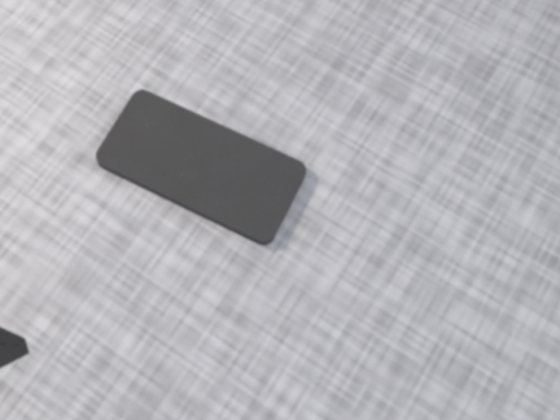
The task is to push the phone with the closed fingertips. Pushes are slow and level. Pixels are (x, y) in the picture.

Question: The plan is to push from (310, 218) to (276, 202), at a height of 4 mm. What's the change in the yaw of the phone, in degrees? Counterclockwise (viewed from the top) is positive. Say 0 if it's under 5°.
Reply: 0
